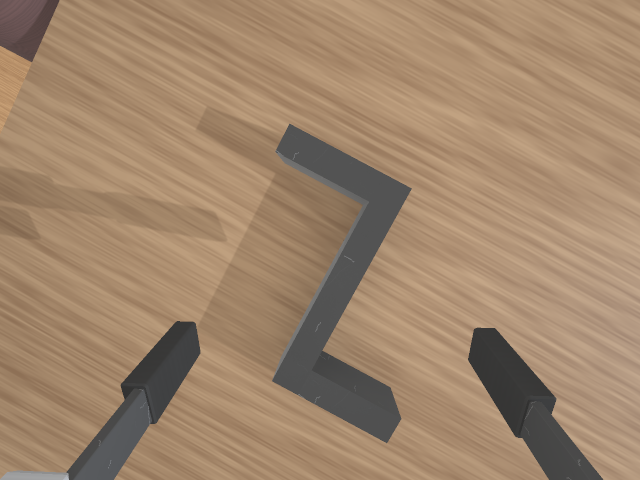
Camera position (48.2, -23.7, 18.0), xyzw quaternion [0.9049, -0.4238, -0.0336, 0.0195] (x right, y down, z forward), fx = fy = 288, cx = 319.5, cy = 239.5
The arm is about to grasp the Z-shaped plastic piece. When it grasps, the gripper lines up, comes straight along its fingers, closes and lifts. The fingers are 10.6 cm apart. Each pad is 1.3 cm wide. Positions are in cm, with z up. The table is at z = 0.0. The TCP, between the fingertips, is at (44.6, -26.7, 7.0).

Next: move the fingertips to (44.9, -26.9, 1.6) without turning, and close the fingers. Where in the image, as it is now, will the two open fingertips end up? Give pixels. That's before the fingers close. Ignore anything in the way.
(247, 299) and (431, 302)

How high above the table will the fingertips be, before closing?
1.6 cm

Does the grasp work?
Yes

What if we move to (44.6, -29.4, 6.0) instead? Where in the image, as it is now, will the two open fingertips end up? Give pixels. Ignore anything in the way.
(256, 367) and (507, 374)

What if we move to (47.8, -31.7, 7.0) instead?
(347, 359) and (630, 367)

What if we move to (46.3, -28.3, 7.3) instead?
(252, 335) and (537, 341)

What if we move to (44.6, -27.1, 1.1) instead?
(249, 302) and (427, 306)

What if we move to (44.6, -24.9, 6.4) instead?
(171, 304) and (428, 308)

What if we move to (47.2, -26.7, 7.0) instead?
(238, 289) and (516, 293)

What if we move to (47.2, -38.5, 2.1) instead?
(427, 403) and (623, 409)
